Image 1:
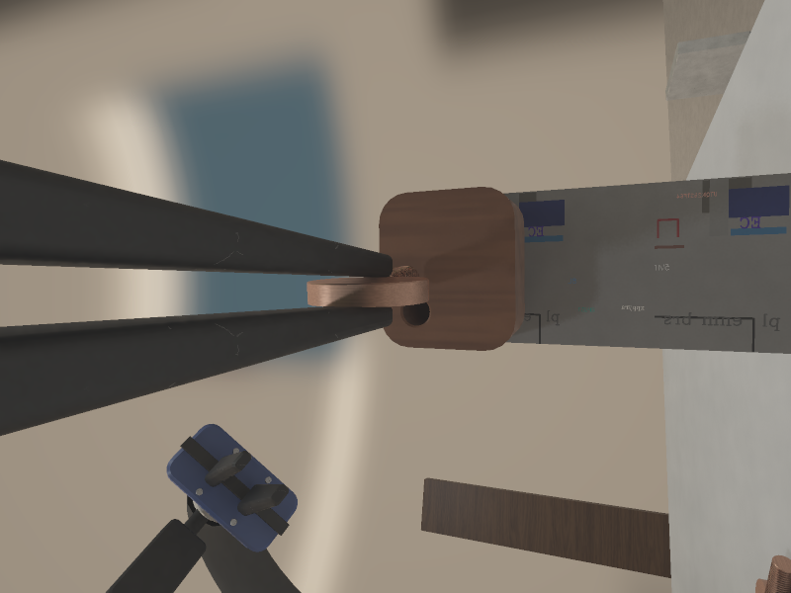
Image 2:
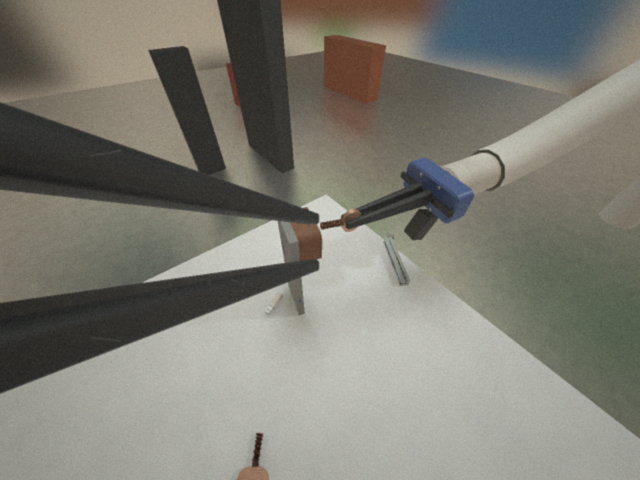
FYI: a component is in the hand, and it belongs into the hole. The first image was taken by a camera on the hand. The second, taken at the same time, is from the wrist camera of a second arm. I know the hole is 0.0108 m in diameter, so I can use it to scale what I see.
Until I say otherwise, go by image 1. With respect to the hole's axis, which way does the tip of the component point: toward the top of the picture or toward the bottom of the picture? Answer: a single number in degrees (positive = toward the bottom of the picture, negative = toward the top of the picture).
-3.4
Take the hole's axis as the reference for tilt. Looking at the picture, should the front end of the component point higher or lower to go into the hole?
lower
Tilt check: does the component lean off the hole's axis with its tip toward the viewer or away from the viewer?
Away
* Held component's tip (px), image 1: x=407, y=279
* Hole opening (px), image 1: x=415, y=311
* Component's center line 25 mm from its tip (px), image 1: x=385, y=285
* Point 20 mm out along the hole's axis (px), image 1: x=396, y=317
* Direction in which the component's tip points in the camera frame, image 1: [0.30, -0.09, 0.95]
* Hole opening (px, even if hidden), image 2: x=318, y=234
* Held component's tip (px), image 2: x=320, y=226
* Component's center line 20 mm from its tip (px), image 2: x=335, y=223
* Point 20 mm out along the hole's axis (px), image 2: x=333, y=230
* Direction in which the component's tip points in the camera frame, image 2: [-0.95, 0.18, -0.27]
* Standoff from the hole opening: 9 mm
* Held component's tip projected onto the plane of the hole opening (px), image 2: x=314, y=227
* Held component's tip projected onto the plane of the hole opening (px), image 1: x=414, y=278
